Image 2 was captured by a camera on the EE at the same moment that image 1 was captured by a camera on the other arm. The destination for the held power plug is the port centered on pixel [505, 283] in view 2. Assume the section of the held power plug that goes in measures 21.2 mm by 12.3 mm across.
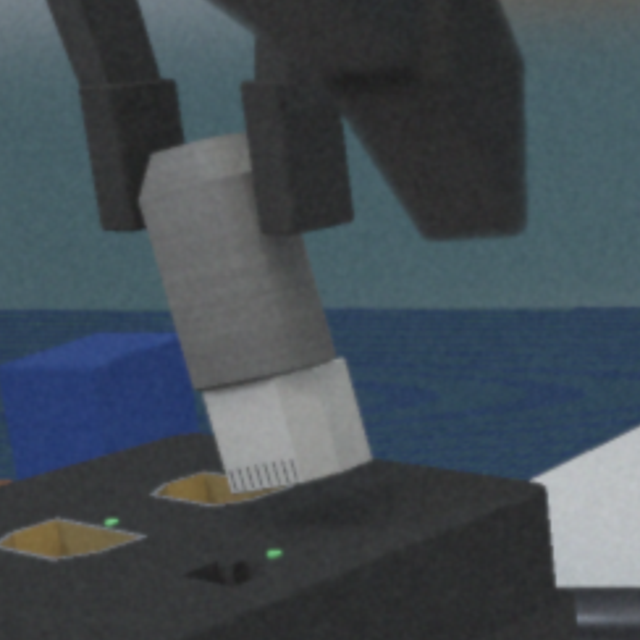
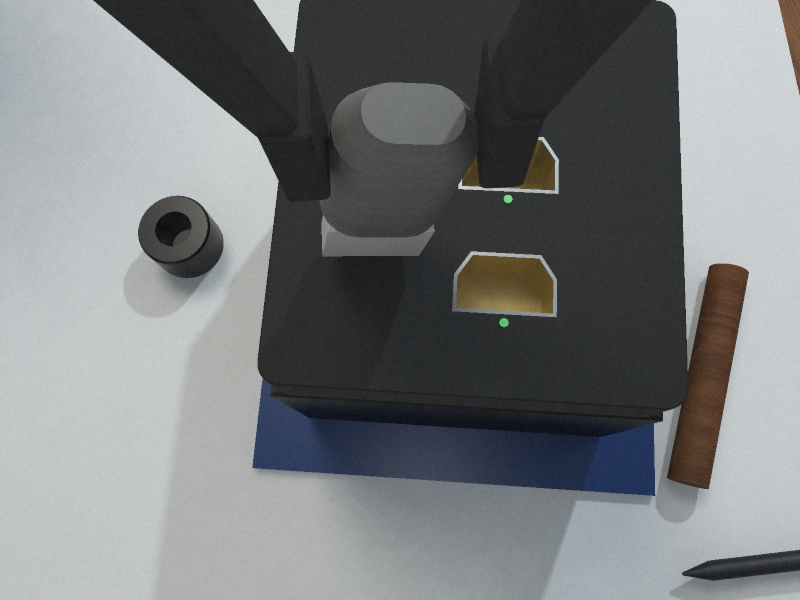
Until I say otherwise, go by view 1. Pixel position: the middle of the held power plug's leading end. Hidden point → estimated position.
[295, 478]

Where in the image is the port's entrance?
[215, 489]

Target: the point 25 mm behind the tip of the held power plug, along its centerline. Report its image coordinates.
[250, 322]

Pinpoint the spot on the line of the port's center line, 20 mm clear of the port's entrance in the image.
[197, 374]

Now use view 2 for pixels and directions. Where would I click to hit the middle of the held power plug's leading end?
[369, 229]

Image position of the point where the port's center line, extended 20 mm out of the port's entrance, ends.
[516, 256]

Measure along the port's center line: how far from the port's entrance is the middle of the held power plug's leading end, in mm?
7.7 mm

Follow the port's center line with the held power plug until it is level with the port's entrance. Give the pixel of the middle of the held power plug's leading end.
[372, 241]

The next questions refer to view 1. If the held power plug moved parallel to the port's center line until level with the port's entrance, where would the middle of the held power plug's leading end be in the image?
[301, 526]

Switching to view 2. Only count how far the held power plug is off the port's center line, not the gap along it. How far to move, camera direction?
8.2 mm toward the camera.

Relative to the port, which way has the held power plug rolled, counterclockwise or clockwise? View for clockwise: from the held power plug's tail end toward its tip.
counterclockwise

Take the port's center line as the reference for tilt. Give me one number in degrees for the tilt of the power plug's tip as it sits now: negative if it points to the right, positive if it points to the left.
+12°

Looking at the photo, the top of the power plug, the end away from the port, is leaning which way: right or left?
right

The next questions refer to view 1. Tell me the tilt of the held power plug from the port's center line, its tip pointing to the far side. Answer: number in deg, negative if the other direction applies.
-9

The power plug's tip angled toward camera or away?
toward
